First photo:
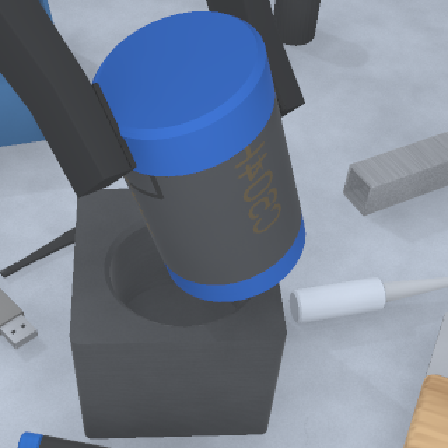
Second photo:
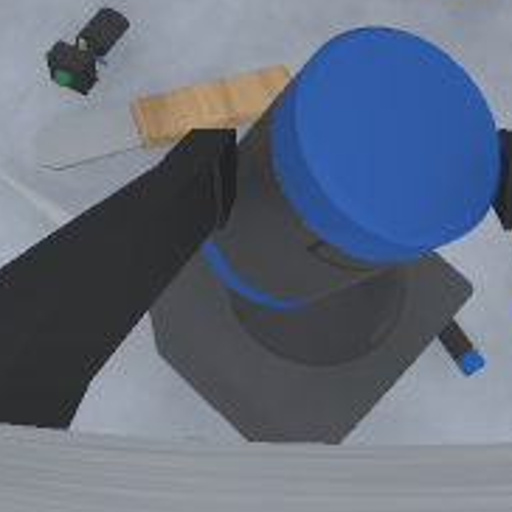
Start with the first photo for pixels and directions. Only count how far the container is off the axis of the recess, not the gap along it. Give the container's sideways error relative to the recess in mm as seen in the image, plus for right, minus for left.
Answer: +18.9 mm

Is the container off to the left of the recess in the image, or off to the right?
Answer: It's off to the right.

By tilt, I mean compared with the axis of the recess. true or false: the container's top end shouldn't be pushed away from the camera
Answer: false

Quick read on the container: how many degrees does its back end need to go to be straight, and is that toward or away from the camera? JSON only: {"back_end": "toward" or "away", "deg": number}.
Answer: {"back_end": "away", "deg": 6}

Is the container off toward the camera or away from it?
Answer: away

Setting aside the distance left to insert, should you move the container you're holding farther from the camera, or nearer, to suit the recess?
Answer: Nearer

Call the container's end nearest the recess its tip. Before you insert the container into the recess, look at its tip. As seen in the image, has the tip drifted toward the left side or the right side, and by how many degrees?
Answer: The right side, 16 degrees

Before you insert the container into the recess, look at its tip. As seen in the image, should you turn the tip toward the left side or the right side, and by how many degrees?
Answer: The left side, 16 degrees
